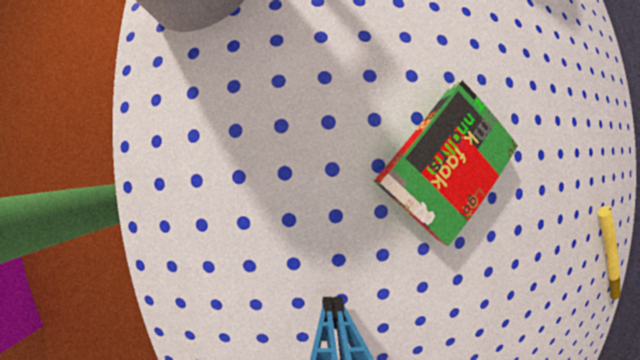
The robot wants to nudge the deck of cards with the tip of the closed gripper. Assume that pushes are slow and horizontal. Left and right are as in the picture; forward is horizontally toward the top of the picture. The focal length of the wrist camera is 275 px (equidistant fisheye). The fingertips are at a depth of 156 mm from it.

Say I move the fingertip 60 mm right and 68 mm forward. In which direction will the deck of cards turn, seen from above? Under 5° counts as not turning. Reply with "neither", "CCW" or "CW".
neither
